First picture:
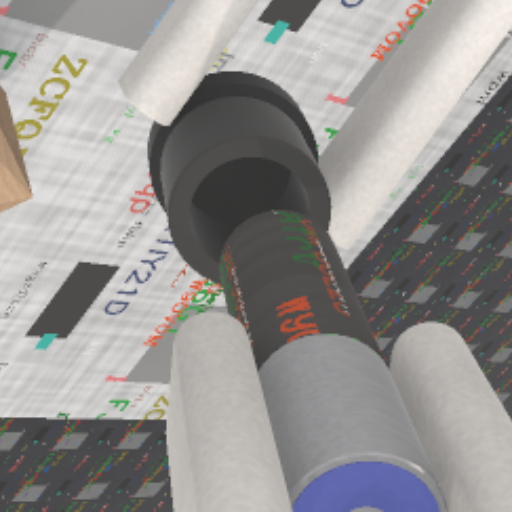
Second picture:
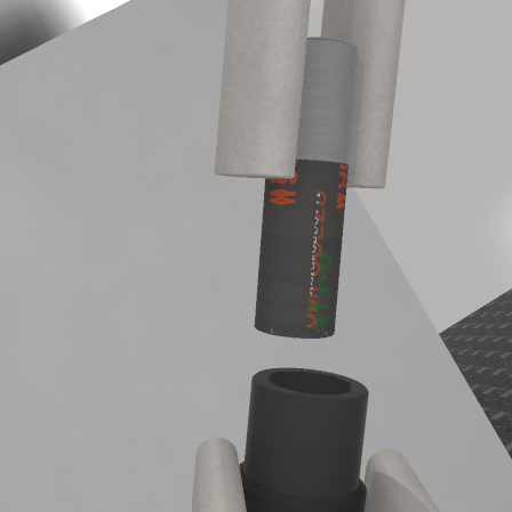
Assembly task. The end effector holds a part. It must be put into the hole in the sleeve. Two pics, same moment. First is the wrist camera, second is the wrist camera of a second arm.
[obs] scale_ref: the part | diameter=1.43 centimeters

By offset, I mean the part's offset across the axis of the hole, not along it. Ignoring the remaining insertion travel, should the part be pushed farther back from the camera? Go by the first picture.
No.
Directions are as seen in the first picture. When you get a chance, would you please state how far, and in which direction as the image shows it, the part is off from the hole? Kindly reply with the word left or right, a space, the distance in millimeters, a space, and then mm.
right 1 mm
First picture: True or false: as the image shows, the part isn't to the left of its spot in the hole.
True
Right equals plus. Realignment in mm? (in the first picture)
-1 mm
